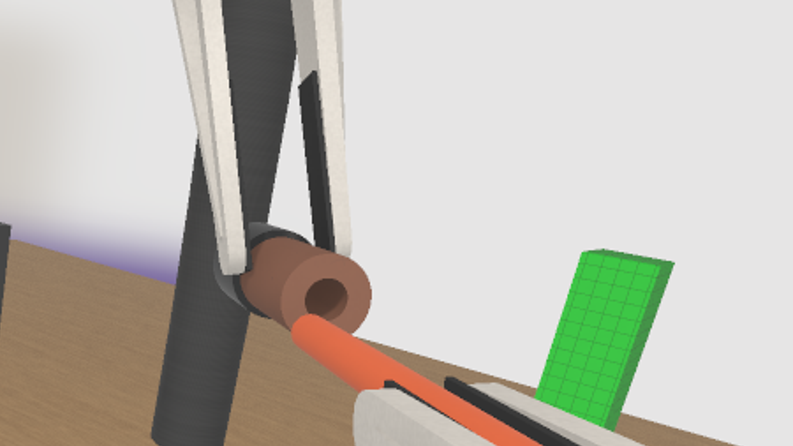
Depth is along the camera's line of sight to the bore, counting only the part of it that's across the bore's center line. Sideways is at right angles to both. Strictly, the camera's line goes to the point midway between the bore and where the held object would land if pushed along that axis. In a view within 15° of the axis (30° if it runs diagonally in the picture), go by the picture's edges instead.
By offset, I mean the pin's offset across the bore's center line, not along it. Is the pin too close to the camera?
Yes.

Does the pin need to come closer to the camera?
No.

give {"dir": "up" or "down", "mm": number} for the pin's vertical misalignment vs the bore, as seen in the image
{"dir": "down", "mm": 6.6}

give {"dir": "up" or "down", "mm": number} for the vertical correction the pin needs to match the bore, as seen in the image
{"dir": "up", "mm": 6.6}
